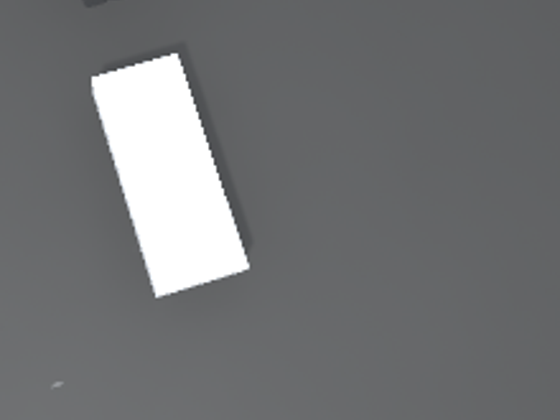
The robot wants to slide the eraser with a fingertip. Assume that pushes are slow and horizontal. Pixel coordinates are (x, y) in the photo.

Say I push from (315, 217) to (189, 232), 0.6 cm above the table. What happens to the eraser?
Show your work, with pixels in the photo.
In the photo, it goes mostly left.
The center of mass is at (166, 175).
The push's line passes below the center of mass.
Pushing left, below the center of mass, turns it clockwise.
Answer: It slides, and turns clockwise by about 25° (seen from above).
